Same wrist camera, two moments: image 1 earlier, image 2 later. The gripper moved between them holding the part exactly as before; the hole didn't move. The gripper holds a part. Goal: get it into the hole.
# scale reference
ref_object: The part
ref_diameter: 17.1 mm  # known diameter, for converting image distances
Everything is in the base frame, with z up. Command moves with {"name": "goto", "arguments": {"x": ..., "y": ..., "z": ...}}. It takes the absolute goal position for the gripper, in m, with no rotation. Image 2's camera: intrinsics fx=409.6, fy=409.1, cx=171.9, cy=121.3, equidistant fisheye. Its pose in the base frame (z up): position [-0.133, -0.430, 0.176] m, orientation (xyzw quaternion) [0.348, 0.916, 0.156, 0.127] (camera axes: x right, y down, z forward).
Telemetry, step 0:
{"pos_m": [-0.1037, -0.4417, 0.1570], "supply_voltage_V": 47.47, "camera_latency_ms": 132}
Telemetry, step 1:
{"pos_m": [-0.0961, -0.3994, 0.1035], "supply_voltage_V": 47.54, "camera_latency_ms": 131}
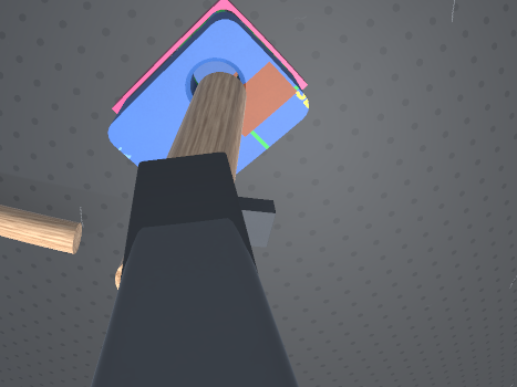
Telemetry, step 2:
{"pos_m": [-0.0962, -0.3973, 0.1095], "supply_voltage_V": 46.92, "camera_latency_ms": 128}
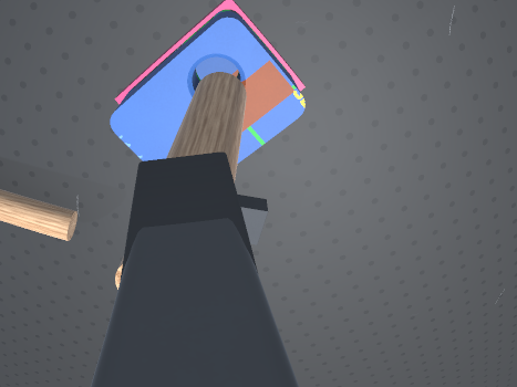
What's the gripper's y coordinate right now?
-0.3973

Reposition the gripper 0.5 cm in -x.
{"name": "goto", "arguments": {"x": -0.1012, "y": -0.3973, "z": 0.1095}}

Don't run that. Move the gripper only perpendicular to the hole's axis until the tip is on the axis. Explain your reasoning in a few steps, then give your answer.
Now at [-0.0962, -0.3973, 0.1095]
Move by [0.0002, -0.0024, 0.0000]
x: -0.0962 + 0.0002 = -0.0960
y: -0.3973 - 0.0024 = -0.3997
z: 0.1095 + 0.0000 = 0.1095
Answer: {"name": "goto", "arguments": {"x": -0.0960, "y": -0.3997, "z": 0.1095}}
